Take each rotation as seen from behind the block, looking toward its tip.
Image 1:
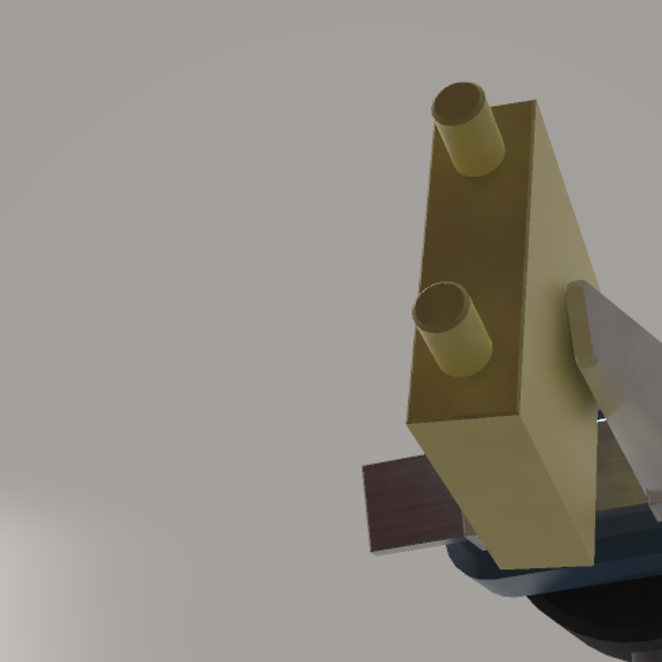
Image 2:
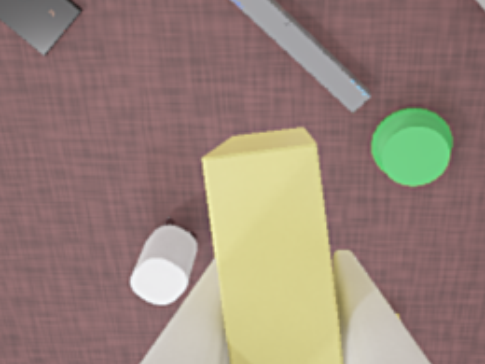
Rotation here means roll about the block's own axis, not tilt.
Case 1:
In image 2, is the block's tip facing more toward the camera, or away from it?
Away
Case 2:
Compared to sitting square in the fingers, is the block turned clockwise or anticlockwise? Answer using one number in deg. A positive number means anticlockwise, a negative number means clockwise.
7.2
